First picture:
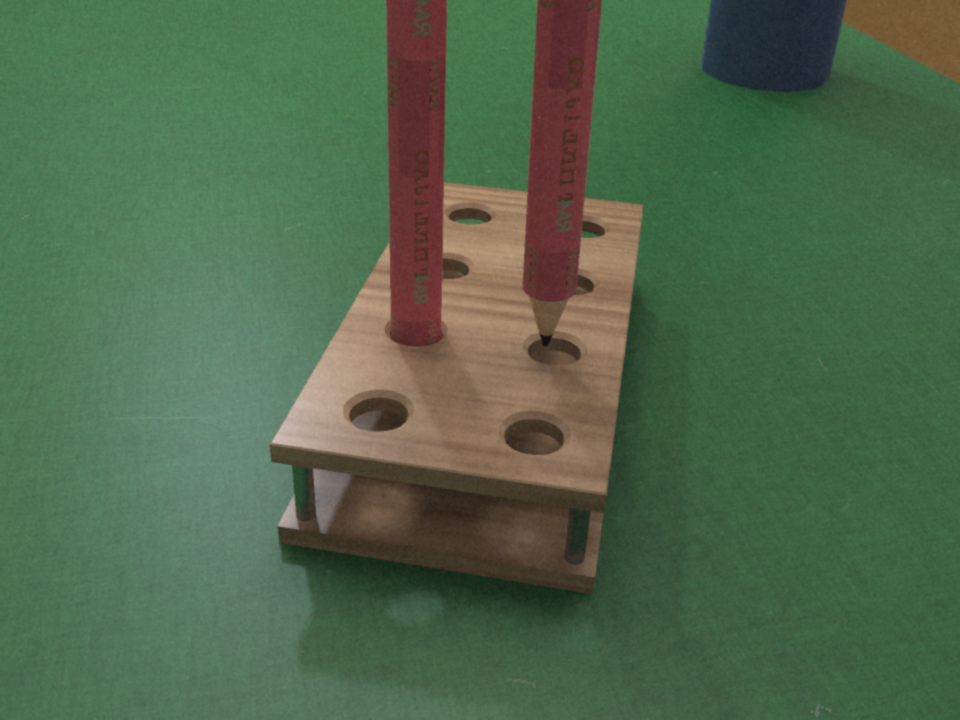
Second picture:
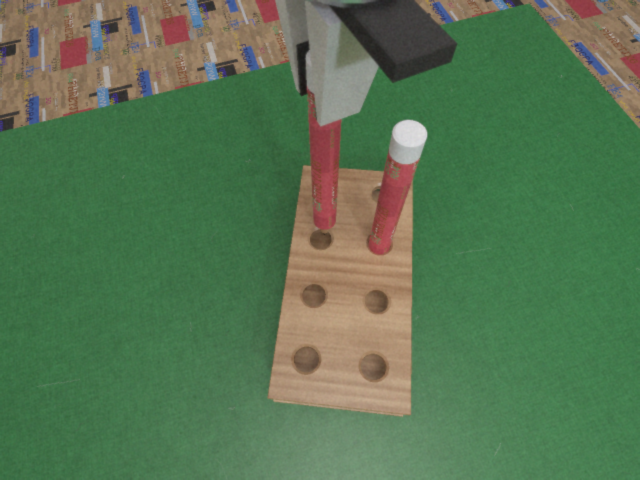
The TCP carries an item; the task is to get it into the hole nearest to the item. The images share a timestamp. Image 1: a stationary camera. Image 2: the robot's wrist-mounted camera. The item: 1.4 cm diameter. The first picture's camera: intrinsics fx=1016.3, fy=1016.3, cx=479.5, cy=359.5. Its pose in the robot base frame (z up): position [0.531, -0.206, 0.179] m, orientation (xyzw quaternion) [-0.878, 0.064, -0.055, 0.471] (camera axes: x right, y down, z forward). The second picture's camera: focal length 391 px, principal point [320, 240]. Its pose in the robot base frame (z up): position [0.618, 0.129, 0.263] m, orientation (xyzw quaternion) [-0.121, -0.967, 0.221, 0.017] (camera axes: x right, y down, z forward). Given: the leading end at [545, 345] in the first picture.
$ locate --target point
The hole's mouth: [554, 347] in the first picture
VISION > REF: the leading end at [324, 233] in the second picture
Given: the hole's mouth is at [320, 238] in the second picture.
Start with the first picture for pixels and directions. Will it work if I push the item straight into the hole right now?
No. Tilt the item's top 2° away from the viewer, pivoting on its leading end. Move the item 0.26 cm to the right and 0.22 cm away from the viewer. Then guide it straight in.
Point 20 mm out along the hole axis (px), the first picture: [560, 283]
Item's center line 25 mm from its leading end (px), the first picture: [551, 264]
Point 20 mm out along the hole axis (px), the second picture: [320, 223]
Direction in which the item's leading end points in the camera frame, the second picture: [0.01, 0.47, 0.88]
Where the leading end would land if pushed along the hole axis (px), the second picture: [324, 235]
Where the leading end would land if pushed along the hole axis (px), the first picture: [544, 351]
